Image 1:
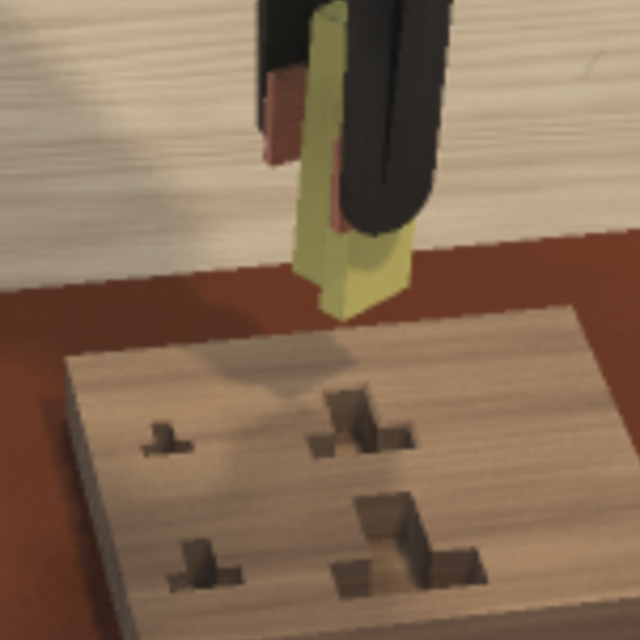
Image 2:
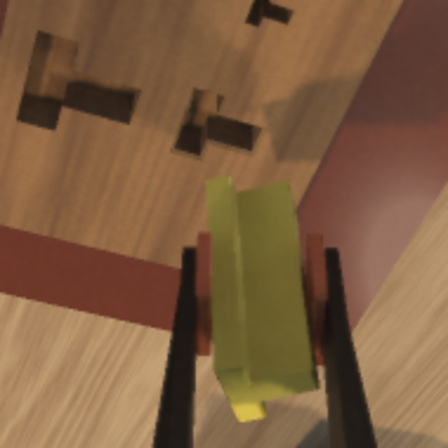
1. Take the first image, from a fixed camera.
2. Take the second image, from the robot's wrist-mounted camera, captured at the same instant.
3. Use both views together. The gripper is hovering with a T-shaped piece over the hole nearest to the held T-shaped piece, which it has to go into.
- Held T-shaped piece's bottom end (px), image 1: [339, 286]
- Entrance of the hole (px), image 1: [354, 418]
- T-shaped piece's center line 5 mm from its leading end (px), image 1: [342, 254]
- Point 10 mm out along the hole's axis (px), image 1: [357, 360]
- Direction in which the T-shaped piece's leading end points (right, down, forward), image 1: [-0.05, 0.79, 0.61]
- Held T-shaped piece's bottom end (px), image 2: [253, 196]
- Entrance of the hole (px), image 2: [221, 131]
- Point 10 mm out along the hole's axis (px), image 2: [220, 165]
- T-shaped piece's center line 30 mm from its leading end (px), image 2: [266, 336]
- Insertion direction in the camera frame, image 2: [-0.01, -0.66, 0.75]
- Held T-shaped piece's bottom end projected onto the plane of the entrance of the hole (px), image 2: [251, 131]
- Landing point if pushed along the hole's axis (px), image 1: [333, 395]
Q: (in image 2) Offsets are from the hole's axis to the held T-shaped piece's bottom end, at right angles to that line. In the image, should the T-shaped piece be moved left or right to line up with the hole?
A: Left
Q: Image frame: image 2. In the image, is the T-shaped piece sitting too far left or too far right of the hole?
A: Right
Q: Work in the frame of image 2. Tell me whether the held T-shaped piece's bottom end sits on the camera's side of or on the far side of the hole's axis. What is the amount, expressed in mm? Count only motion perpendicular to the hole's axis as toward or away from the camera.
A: 0 mm
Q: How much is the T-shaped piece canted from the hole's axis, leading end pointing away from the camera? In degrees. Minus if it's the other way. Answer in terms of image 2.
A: -4
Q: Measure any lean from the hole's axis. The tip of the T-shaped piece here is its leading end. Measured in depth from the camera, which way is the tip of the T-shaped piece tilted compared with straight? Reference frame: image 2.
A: Toward the camera
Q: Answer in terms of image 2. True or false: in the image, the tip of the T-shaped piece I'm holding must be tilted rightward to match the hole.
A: True
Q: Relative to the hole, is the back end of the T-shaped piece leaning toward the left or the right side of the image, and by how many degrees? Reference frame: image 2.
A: Toward the right side, 3 degrees
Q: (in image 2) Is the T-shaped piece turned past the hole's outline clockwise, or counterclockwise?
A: counterclockwise
